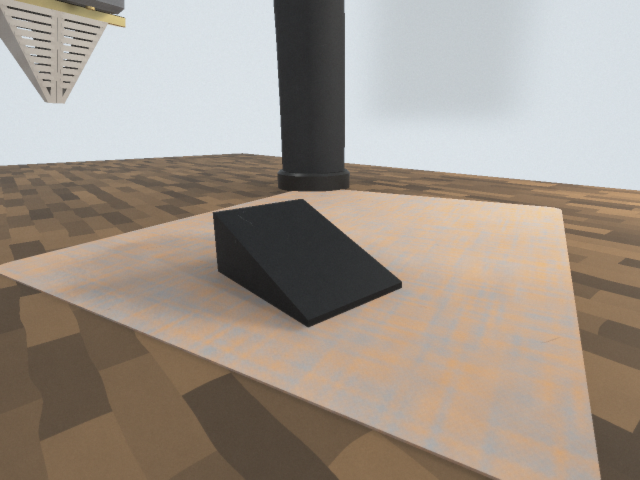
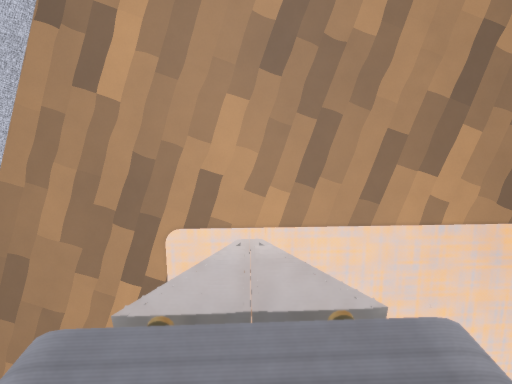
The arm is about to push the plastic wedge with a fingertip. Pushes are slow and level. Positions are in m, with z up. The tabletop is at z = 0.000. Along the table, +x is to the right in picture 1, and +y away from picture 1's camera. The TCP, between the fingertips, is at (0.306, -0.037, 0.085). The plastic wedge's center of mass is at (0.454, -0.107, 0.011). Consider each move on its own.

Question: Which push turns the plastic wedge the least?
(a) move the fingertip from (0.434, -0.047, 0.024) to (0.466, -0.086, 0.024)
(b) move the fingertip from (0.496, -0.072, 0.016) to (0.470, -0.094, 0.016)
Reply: (b)

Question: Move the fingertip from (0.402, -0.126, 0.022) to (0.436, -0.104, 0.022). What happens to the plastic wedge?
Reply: It slides, and turns clockwise by about 20° (seen from above).

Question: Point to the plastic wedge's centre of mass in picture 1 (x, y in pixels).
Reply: (291, 253)

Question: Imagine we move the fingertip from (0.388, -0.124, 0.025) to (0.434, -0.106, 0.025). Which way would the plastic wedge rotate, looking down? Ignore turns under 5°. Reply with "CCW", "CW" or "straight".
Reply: CW

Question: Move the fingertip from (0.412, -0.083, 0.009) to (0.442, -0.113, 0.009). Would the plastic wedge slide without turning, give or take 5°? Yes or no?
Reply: No

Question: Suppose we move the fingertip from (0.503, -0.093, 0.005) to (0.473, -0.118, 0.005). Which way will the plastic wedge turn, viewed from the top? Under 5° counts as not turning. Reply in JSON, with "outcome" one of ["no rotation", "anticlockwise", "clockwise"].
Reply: {"outcome": "clockwise"}

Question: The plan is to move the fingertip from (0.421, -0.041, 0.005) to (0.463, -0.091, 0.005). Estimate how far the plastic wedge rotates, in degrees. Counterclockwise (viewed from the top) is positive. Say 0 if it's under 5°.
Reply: -17

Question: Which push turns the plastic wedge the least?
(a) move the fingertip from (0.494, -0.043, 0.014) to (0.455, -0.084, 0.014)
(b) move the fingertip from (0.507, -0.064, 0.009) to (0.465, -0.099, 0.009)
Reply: (b)
